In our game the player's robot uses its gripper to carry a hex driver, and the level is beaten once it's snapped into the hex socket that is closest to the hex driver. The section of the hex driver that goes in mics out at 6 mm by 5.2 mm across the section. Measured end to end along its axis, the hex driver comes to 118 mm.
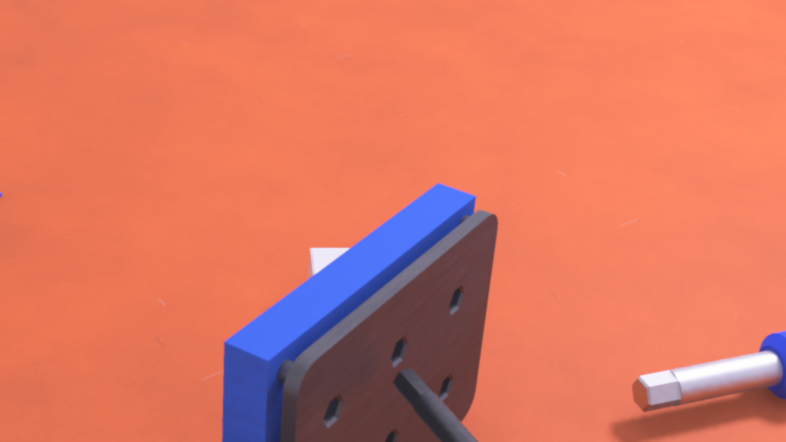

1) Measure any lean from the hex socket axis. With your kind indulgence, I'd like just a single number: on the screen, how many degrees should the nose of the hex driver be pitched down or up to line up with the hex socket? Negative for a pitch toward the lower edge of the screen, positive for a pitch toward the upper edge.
-18°
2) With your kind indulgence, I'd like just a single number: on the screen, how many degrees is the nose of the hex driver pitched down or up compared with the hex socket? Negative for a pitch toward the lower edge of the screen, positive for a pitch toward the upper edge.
+18°
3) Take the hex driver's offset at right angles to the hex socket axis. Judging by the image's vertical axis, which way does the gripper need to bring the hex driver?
Up
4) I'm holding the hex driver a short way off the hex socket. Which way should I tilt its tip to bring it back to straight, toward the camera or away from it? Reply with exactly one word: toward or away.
toward
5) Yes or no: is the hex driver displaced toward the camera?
Yes
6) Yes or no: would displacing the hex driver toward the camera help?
No
